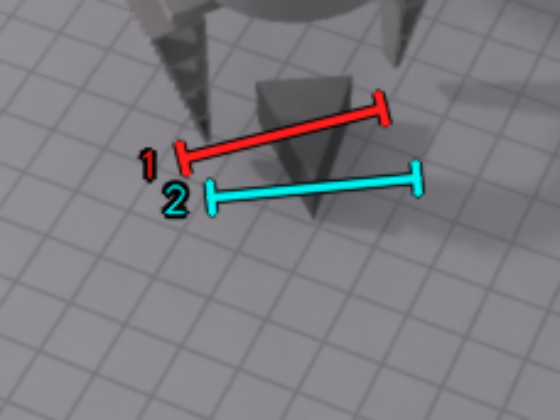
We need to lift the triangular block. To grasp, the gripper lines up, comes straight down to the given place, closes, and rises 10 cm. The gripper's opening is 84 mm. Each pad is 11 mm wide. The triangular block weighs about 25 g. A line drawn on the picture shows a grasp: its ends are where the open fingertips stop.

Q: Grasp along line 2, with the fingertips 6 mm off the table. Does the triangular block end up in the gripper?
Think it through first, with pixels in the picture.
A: Open fingertips: [211, 197] and [416, 178]
Way in: clear.
The fingers overlap it by 20 mm from their tips.
Width at the pads: 13 mm
Once gripped, the pads press on it about 20° from head-on.
Weight: about 25 g
Center of mass: [307, 132], 24 mm horizontally from the middle of where it's gripped
The pads can hold that.
Answer: Yes
